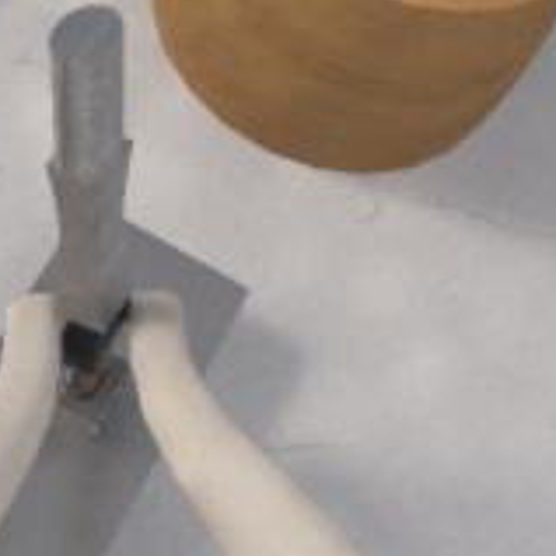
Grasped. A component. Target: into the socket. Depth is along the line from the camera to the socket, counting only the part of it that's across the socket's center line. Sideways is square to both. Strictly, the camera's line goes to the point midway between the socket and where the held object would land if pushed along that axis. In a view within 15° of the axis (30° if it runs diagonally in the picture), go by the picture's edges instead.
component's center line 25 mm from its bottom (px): (92, 252)

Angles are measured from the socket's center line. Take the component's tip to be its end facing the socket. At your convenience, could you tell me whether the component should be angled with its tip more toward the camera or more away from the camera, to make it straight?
Away
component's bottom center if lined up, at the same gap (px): (94, 380)
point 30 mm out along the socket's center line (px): (141, 279)
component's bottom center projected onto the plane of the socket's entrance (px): (95, 381)
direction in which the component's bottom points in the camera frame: [-0.02, 0.65, 0.76]
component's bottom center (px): (95, 379)
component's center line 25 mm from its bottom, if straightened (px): (134, 295)
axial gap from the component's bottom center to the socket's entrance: 0.5 mm

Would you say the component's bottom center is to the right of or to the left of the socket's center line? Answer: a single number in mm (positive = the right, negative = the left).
0.0

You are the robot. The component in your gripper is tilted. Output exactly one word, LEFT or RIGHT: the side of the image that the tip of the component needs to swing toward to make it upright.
LEFT
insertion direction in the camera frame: [-0.21, 0.46, 0.86]
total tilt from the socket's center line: 17°
